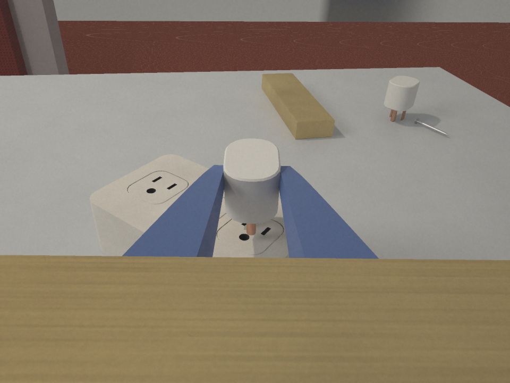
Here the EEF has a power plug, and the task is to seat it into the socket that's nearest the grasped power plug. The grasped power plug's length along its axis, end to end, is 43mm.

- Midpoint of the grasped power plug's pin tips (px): (251, 225)
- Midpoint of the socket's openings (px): (250, 231)
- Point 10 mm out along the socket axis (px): (251, 216)
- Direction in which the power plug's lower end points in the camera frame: [-0.02, 0.79, 0.62]
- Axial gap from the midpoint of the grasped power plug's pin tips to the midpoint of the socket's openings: 4 mm
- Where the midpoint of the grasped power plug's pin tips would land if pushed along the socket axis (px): (250, 231)
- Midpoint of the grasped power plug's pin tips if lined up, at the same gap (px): (251, 224)
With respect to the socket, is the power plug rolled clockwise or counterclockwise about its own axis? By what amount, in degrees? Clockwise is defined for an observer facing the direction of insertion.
Counterclockwise, 35 degrees
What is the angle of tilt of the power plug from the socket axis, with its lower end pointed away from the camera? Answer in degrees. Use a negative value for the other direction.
4
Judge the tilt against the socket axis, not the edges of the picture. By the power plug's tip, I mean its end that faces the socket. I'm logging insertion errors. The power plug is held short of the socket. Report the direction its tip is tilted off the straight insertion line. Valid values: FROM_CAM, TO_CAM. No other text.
FROM_CAM
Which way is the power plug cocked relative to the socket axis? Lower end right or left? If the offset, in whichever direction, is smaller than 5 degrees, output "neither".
neither
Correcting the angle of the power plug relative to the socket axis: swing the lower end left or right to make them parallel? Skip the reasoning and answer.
Left
